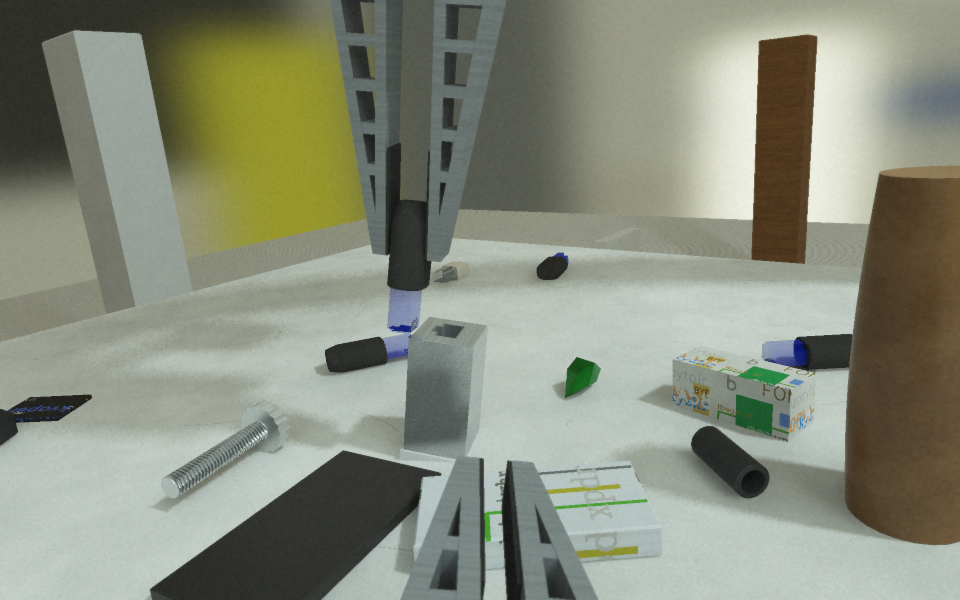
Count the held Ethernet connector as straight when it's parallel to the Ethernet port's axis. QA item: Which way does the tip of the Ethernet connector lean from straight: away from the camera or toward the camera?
The tip leans 7° toward the camera.
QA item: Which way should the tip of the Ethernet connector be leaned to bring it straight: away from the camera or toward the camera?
The tip should be leaned 7° away from the camera.
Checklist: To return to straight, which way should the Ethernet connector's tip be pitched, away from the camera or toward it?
The tip should be pitched 7° away from the camera.
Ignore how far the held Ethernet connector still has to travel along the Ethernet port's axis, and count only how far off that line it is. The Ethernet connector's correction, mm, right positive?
15.8 mm
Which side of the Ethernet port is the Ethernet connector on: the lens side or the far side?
the lens side
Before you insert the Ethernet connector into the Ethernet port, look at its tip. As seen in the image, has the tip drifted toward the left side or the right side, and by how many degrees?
The left side, 2 degrees
